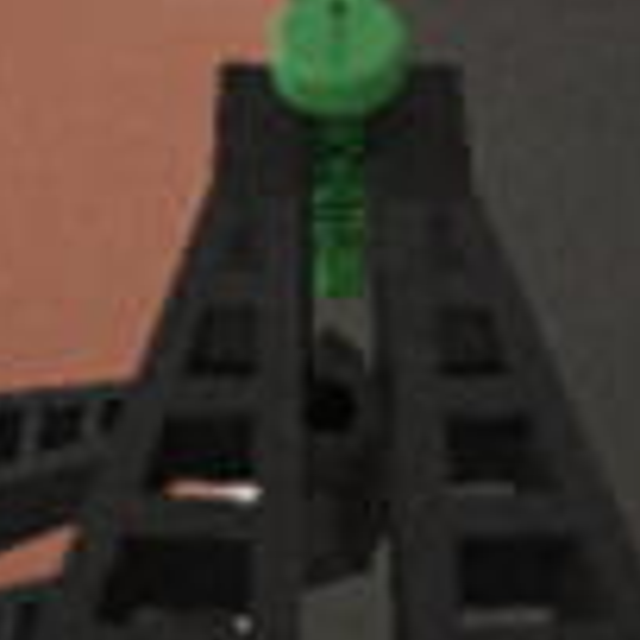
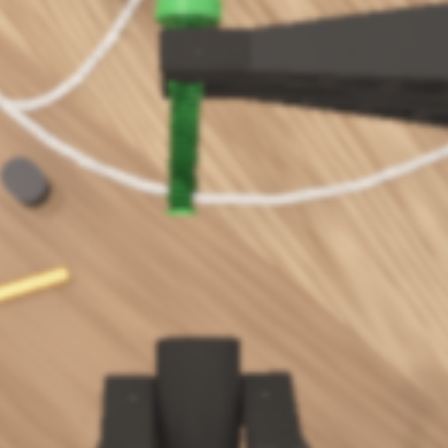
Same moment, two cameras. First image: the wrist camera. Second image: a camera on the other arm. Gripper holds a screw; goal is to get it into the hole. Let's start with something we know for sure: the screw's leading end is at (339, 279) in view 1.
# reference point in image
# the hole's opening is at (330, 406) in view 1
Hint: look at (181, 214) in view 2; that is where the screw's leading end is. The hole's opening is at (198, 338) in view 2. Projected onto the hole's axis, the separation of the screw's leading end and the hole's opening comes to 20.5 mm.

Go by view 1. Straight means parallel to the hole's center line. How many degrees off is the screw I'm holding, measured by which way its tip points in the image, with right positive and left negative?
2°

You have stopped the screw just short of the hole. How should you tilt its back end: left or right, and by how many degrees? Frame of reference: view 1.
Right, 2°

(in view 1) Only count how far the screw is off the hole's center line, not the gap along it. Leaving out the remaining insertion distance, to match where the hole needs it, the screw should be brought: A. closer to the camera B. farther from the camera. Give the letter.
A

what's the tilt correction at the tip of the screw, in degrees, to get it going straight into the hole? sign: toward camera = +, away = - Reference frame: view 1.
+3°

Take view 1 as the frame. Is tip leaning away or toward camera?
away

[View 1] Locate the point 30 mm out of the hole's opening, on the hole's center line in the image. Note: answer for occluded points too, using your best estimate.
(341, 243)

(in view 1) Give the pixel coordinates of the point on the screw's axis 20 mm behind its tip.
(339, 158)

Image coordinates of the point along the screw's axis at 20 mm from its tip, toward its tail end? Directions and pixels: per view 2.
(185, 95)

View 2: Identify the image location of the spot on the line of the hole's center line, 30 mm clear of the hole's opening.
(196, 158)

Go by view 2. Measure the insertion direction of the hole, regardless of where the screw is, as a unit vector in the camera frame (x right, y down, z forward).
[0.01, 0.99, -0.15]

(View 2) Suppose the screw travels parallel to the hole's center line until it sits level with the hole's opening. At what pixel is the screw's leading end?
(182, 338)

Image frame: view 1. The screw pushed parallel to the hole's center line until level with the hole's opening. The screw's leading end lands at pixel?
(332, 387)

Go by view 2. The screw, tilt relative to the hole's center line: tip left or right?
Left
